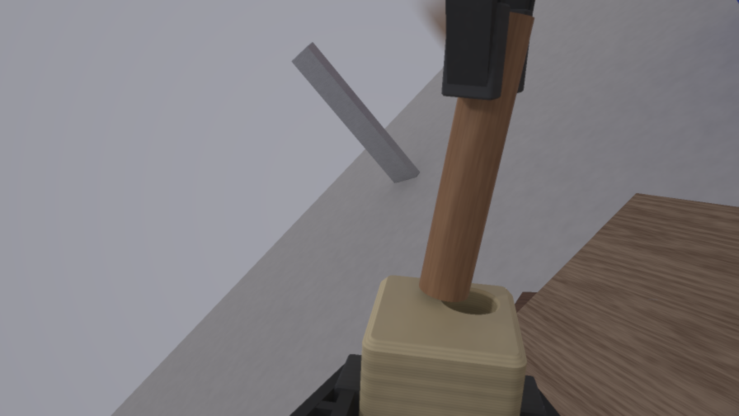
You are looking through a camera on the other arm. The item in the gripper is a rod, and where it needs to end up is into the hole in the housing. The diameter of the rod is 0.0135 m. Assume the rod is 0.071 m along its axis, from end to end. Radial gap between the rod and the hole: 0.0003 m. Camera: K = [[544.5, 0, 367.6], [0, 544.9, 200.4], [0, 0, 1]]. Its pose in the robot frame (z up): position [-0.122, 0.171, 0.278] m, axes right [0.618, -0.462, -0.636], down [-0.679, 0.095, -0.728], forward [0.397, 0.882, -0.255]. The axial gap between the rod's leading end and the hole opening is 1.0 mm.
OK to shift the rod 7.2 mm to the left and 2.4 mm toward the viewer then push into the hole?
No. That move goes the wrong way. Tilt the rod's rear end 6.9° to the left, pivoting on its tip. Move the rod 7.2 mm to the right and 2.4 mm toward the viewer. Then slide it straight in.

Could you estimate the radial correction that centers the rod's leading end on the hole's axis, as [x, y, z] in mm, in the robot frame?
[1.8, -6.0, -4.3]

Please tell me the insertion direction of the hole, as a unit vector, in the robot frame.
[-0.56, 0.36, -0.74]

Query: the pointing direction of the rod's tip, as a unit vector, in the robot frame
[-0.62, 0.42, -0.66]

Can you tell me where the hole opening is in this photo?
x=470, y=300

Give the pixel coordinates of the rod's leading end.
x=443, y=289

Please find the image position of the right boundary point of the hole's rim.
x=497, y=303

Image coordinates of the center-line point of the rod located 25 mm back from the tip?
x=463, y=201

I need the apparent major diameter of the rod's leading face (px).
51

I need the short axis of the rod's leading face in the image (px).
21

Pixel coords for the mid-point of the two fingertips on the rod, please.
x=485, y=93

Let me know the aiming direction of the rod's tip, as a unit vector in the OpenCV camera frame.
[-0.16, 0.94, 0.29]

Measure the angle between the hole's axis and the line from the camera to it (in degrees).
63.9

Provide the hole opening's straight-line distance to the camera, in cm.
14.8 cm

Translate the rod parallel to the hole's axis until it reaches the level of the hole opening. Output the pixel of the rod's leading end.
x=443, y=292

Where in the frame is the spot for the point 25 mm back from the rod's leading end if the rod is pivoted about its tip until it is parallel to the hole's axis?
x=451, y=200
